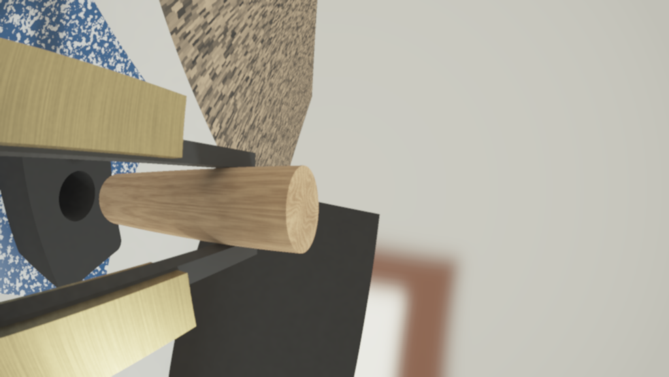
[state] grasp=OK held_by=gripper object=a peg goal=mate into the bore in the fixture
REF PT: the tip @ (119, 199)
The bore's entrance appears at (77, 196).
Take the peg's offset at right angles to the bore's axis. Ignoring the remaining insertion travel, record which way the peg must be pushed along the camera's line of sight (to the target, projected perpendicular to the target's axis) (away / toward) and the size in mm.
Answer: Away, 3.9 mm
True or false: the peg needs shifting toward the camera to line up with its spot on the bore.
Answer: False
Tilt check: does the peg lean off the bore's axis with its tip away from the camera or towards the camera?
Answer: Away
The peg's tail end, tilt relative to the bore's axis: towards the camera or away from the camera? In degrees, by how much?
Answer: Towards, 18°
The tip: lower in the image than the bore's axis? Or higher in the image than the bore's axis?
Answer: Higher
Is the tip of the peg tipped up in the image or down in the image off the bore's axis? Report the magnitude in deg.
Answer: Down, 6°
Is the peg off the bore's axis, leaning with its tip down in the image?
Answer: Yes
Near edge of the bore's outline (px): (60, 189)
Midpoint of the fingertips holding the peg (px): (247, 203)
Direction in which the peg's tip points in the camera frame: [-0.97, -0.01, 0.26]
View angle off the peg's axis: 29°
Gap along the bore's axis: 0.0477 m
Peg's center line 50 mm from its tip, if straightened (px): (186, 220)
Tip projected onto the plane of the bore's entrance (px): (77, 183)
